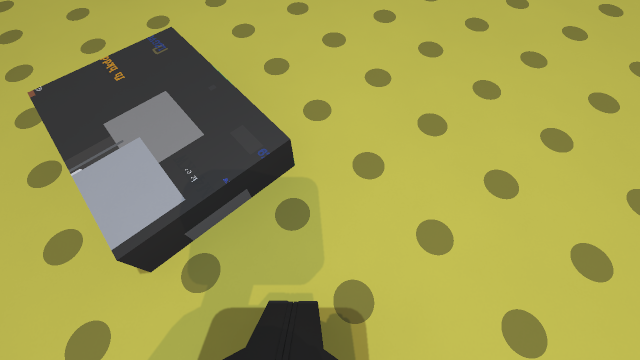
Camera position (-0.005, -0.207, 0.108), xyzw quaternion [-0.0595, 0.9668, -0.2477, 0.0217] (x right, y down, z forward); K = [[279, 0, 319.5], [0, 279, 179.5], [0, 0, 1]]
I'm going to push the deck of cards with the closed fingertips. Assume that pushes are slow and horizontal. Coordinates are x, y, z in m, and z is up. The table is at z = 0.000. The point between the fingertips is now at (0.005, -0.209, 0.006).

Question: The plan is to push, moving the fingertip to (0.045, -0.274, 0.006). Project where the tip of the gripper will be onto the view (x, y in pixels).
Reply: (231, 148)

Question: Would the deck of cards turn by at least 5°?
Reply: Yes.
